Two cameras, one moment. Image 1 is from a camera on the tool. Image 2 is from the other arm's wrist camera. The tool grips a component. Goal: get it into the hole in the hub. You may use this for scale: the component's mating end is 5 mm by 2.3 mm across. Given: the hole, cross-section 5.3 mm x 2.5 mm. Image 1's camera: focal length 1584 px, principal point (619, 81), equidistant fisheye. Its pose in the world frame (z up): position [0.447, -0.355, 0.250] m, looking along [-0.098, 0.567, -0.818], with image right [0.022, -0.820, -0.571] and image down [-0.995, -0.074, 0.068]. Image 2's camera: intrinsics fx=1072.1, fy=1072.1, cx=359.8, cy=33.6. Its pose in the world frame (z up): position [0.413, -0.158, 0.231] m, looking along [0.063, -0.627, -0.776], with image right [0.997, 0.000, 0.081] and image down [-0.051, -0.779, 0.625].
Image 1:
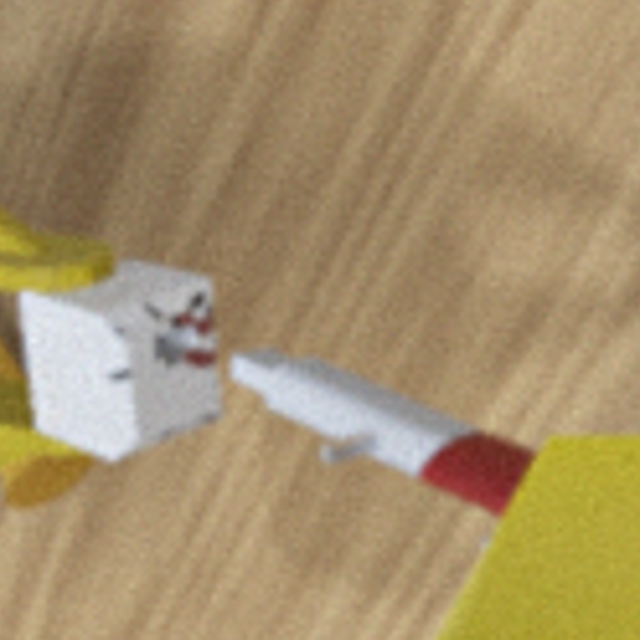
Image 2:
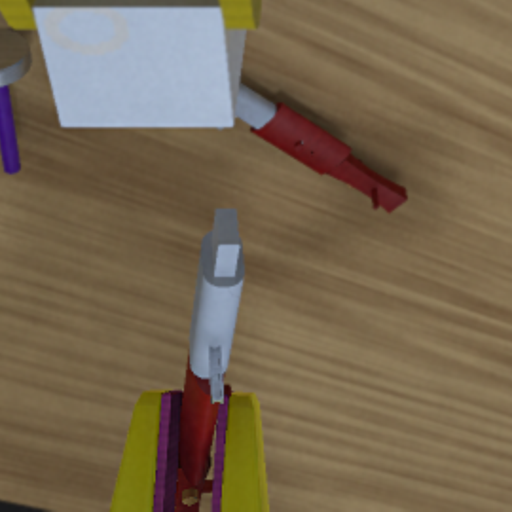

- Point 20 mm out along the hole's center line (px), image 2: (210, 216)
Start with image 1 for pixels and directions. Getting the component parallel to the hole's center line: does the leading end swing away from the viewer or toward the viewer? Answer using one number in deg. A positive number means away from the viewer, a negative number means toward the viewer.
8
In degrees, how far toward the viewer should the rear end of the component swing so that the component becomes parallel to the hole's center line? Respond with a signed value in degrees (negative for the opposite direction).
8
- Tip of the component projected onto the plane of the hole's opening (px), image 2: (214, 111)
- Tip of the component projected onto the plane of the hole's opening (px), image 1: (141, 329)
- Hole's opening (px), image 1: (175, 343)
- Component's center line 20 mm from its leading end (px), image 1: (413, 437)
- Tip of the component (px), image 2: (227, 226)
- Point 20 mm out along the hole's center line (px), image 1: (307, 381)
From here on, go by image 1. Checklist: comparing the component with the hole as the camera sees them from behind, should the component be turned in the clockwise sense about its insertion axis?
No
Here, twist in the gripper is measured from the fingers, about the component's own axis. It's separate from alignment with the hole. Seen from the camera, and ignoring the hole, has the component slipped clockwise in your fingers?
Yes
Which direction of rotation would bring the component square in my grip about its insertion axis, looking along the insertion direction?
Counterclockwise
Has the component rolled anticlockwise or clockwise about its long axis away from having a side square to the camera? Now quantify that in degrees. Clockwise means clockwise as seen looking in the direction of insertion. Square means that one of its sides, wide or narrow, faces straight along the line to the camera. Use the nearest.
Hard to tell from this view: somewhere between 9° anticlockwise and 43° anticlockwise. I'd look again from closer, or from another side.
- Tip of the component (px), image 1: (249, 361)
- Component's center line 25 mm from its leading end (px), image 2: (208, 349)
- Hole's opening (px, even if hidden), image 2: (193, 83)
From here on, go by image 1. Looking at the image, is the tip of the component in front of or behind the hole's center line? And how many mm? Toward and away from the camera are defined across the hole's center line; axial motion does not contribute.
5.0 mm in front
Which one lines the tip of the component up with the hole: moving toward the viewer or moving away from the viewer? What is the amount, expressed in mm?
5.0 mm away
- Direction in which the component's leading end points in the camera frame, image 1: [-0.85, -0.24, 0.48]
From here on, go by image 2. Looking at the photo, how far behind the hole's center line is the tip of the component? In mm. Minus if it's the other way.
-4.7
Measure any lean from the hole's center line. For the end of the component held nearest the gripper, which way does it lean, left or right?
left
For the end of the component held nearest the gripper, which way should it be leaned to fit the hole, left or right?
right
